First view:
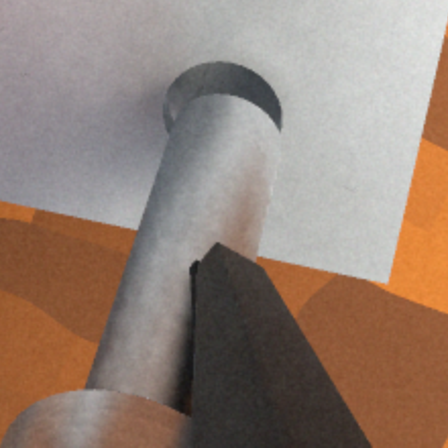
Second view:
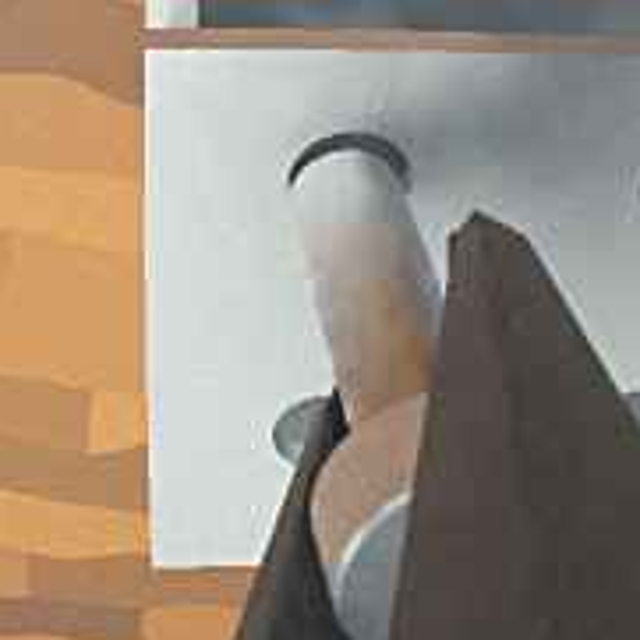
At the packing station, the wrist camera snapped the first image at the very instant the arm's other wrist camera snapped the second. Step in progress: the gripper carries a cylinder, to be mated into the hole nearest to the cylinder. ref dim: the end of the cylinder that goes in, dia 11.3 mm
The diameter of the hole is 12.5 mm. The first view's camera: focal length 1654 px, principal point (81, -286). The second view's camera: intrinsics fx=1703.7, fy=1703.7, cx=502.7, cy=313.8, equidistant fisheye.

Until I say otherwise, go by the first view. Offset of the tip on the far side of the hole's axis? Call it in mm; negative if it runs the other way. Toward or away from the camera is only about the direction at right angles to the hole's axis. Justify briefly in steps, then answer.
The first view: tip at (227, 136), hole at (222, 115)
The second view: tip at (343, 198), hole at (349, 182)
Let g be the gap along the axis, d the offset away from the first view's camera, and s the offset to the right in the first view
s ≈ 0.9 mm
In the first view it looks 2.0 mm out along the axis: 0.5 g + 0.86 d = 2.0
In the second view it looks 1.4 mm out along the axis: 0.63 g - 0.77 d - 0.12 s = 1.4
Solving: g = 3.1 mm, d = 0.5 mm
Answer: 0.5
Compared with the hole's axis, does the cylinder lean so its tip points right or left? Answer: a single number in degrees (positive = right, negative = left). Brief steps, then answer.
Tip at (227, 136)
30 mm back along its center line: (165, 353)
If it were straight, that would be at (200, 320)
The difference has a component of 29.8 px left
At about 11.77 px/mm, that's 29.8 / 11.77 = 2.5 mm
Its back end leans asin(2.5 / 30) = 5° that way, so its tip points right
Answer: 5
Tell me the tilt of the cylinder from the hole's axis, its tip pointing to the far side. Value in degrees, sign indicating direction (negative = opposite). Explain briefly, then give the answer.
Tip at (227, 136)
30 mm back along its center line: (165, 353)
If it were straight, that would be at (200, 320)
The difference has a component of 41.5 px to the far side
At about 9.86 px/mm, that's 41.5 / 9.86 = 4.2 mm
Its back end leans asin(4.2 / 30) = 8° that way, so its tip points to the near side
Answer: -8
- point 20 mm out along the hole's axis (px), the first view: (204, 225)
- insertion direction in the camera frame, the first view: [0.16, -0.28, 0.95]
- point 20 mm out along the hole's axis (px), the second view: (369, 320)
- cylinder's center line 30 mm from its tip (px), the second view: (406, 381)
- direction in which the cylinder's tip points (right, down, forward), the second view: [-0.25, -0.56, 0.79]
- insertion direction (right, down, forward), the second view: [-0.15, -0.68, 0.72]
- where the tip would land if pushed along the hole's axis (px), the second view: (341, 178)
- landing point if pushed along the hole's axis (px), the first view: (230, 121)
